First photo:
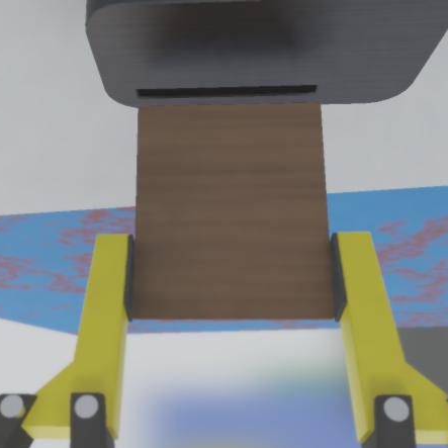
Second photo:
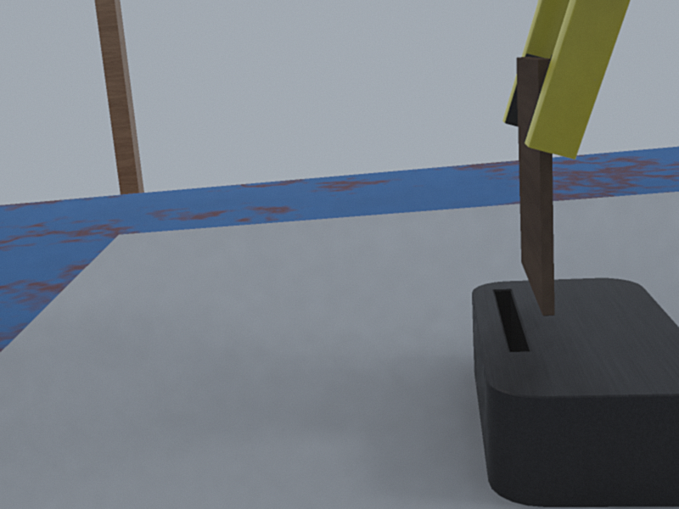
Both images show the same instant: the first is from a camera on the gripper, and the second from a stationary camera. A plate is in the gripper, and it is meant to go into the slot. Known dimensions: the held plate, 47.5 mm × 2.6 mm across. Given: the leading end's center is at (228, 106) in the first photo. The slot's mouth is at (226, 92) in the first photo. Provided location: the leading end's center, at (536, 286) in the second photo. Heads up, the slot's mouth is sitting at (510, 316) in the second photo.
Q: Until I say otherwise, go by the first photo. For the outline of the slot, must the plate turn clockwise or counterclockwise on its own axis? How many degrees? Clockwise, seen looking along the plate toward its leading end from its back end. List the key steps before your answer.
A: Across its leading end, its midline runs from (138, 108) to (319, 104)
Matched to the slot, that would run from (138, 108) to (319, 104)
So it's rolled about 0°
=> 0 deg
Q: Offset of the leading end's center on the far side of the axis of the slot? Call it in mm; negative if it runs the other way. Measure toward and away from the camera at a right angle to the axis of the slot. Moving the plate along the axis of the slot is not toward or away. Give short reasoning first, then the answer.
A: The first photo: leading end at (228, 106), slot at (226, 92)
The second photo: leading end at (536, 286), slot at (510, 316)
Let g be the gap along the axis, d the offset away from the first photo's camera, and s the offset to the right in the first photo
s ≈ 0.5 mm
In the first photo it looks 3.6 mm out along the axis: 0.87 g + 0.49 d = 3.6
In the second photo it looks 6.5 mm across the axis (right is positive): -0.99 d + 0.12 s = 6.5
Solving: g = 7.8 mm, d = -6.5 mm
=> -6.5
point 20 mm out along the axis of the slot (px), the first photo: (227, 158)
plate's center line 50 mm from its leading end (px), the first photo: (232, 294)
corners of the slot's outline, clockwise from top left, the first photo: (136, 90), (317, 85), (314, 94), (138, 98)
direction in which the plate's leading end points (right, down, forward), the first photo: [0.01, -0.97, 0.25]
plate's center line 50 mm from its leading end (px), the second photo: (532, 83)
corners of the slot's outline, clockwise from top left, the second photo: (494, 289), (510, 289), (530, 350), (510, 351)
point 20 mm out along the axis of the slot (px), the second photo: (508, 240)
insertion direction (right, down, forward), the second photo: [0.07, 0.97, 0.24]
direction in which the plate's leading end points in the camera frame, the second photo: [0.08, 0.97, 0.24]
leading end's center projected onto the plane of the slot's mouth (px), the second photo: (536, 316)
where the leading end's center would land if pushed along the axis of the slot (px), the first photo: (227, 79)
